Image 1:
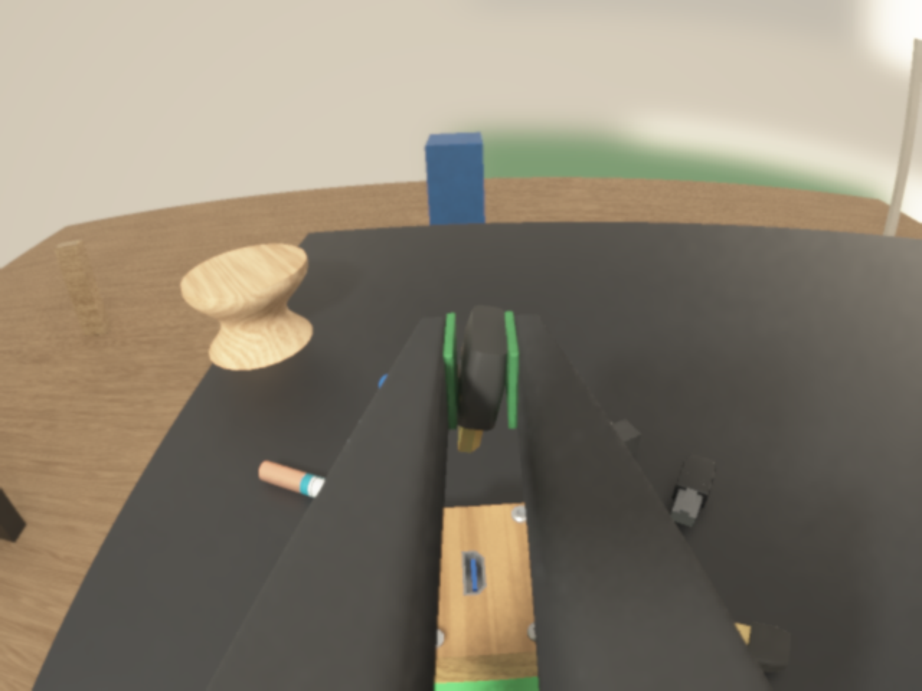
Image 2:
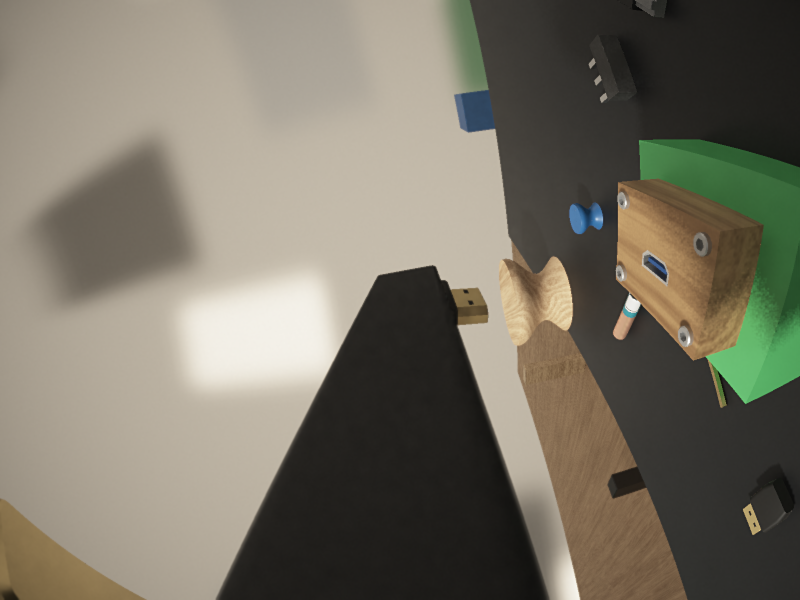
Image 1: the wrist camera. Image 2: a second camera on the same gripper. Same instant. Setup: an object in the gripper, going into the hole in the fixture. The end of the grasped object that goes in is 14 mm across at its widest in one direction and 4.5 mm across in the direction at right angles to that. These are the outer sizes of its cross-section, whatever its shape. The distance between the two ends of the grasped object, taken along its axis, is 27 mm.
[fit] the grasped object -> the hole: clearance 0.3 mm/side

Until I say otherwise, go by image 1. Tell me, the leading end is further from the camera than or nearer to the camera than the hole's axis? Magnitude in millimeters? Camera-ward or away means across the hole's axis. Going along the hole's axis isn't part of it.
3.6 mm nearer
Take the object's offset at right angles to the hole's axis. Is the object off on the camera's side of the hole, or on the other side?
the camera's side
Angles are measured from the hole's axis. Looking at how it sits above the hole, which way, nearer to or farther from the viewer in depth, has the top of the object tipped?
Toward the viewer
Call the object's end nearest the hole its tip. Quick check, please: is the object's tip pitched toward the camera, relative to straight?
No
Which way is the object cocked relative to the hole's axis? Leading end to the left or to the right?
Left
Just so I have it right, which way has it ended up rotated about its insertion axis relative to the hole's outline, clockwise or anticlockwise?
Clockwise
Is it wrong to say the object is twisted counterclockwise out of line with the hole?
Yes
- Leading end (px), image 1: x=469, y=429
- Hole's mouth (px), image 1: x=473, y=572
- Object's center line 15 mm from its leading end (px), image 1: x=479, y=377
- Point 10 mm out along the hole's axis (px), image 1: x=473, y=553
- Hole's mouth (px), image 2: x=655, y=265
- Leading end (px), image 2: x=482, y=302
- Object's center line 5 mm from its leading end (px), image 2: x=465, y=303
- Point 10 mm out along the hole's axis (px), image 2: x=631, y=270
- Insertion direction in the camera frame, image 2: [0.98, -0.17, -0.13]
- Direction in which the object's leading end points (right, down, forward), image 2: [1.00, -0.07, 0.04]
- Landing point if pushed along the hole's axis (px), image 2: x=661, y=269
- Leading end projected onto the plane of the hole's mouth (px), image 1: x=475, y=581
